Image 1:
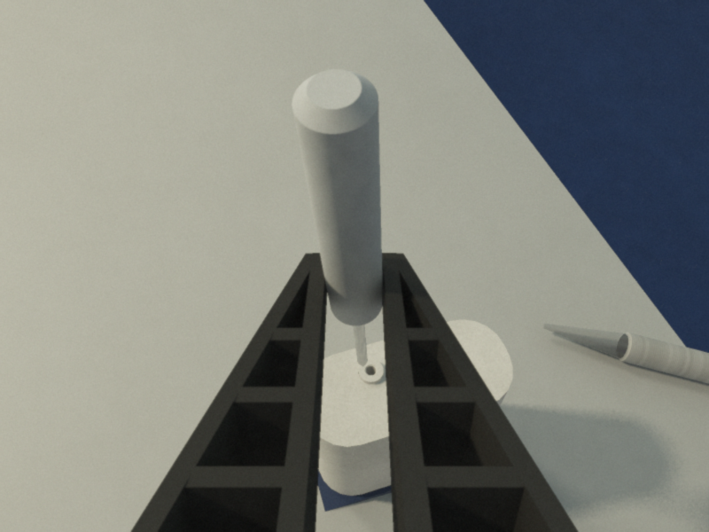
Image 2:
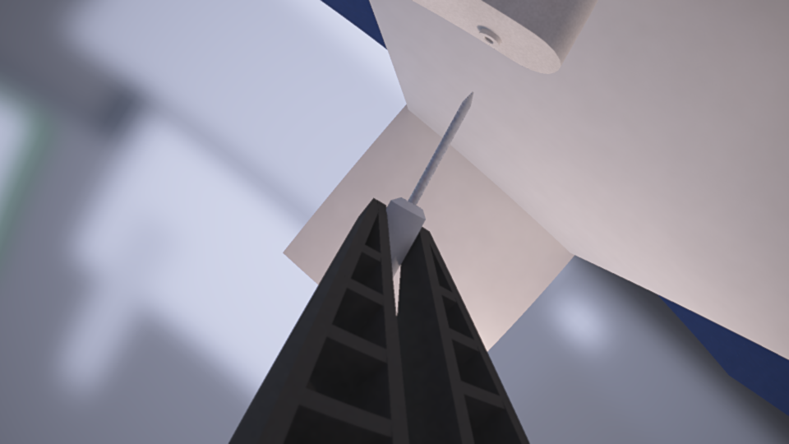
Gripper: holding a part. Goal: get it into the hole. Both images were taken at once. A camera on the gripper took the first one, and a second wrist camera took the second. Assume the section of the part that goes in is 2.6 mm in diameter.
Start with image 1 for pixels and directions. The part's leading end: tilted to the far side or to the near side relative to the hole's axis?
far side
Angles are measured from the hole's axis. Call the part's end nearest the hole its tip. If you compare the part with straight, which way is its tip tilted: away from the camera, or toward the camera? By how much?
Away from the camera, 4 degrees
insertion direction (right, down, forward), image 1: [0.02, 0.55, 0.84]
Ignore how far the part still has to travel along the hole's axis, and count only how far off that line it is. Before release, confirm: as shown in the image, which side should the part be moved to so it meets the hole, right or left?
Right
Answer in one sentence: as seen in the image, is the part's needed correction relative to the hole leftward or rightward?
Its needed correction is rightward.
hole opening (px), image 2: x=488, y=40
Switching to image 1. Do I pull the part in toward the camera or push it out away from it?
Push it out away from the camera, 6 mm.
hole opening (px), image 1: x=371, y=370
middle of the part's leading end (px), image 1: x=363, y=365
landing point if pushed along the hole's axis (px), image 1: x=363, y=391
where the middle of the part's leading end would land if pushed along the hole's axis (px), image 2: x=503, y=42
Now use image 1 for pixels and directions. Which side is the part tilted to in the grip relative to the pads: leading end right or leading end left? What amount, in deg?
right, 3°
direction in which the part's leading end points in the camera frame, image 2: [0.48, -0.87, -0.07]
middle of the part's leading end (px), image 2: x=473, y=91
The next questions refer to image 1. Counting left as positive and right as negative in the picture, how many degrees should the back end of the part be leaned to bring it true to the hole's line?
-2°
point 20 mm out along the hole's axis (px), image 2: x=453, y=96
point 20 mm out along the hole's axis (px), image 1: x=371, y=338
